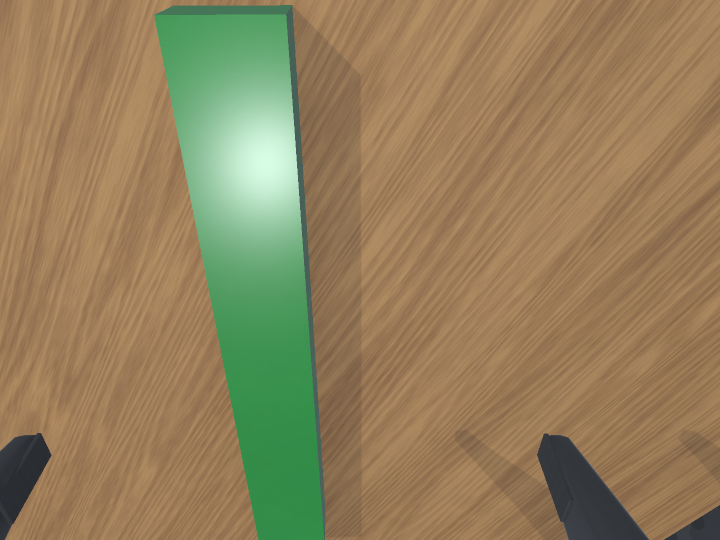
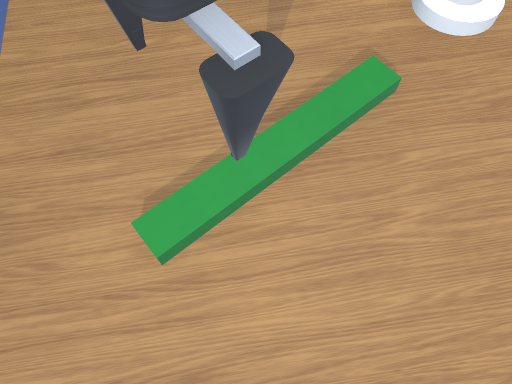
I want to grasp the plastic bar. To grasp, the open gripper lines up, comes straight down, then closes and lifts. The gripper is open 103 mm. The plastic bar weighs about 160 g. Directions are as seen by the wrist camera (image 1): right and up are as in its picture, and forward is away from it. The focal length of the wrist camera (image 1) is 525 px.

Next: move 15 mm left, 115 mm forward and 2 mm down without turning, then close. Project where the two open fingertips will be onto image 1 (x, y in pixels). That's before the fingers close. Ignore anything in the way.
(172, 359) and (414, 360)

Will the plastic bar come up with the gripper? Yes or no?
Yes

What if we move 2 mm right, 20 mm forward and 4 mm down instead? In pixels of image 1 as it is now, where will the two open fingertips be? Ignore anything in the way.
(102, 434) and (518, 434)

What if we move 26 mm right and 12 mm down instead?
(173, 504) and (663, 502)
